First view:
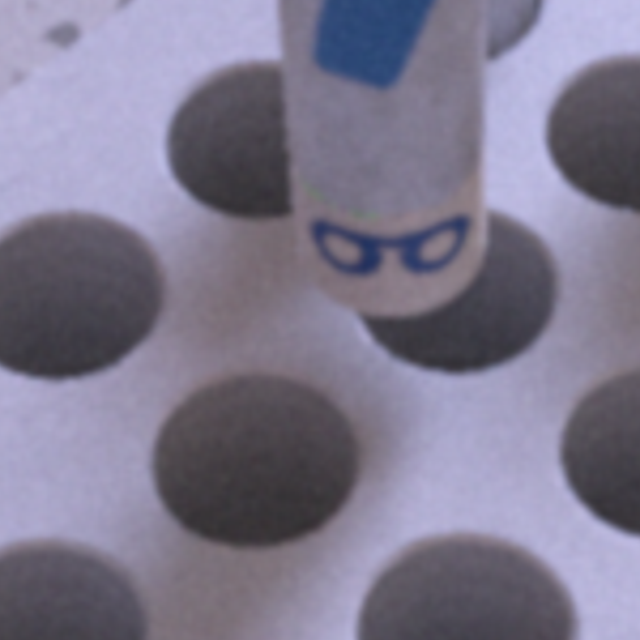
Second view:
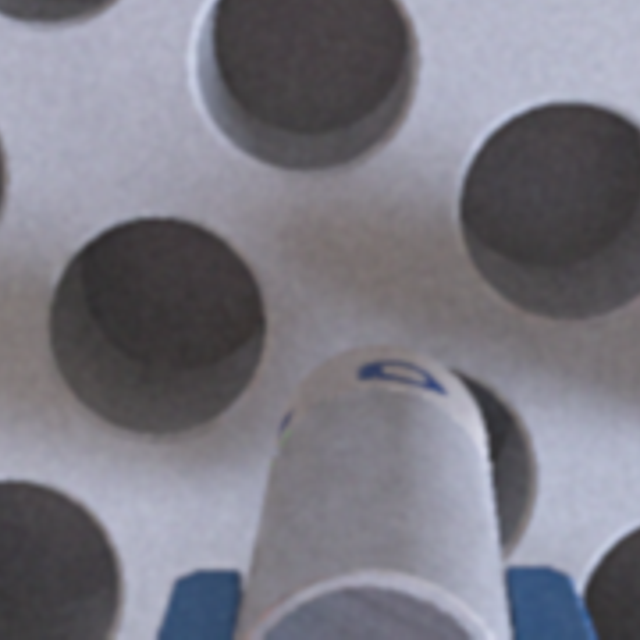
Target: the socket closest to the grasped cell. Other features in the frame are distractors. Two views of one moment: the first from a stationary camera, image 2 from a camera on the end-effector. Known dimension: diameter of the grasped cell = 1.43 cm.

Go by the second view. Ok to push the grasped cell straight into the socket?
No. Move the grasped cell 3.0 mm right and 4.2 mm toward the bottom of the picture. Then slide it straight in.
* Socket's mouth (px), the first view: (454, 288)
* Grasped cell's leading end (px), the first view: (391, 242)
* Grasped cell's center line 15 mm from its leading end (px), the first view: (386, 118)
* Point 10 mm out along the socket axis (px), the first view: (455, 209)
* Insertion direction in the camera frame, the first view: [0.03, 0.58, 0.81]
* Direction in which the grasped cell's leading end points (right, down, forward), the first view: [0.04, 0.57, 0.82]
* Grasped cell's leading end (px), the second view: (380, 448)
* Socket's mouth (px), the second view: (421, 476)
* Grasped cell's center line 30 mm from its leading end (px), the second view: (375, 588)
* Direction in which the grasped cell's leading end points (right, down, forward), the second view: [0.05, 0.01, 1.00]
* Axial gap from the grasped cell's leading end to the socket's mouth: 8.3 mm
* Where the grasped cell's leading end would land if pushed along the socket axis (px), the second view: (379, 418)
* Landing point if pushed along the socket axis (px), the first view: (393, 307)

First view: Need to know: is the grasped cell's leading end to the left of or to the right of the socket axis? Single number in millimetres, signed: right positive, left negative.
-4.8

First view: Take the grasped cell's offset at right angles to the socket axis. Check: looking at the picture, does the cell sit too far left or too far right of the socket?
Too far left

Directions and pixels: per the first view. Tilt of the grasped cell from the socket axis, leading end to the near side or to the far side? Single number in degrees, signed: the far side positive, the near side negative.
1
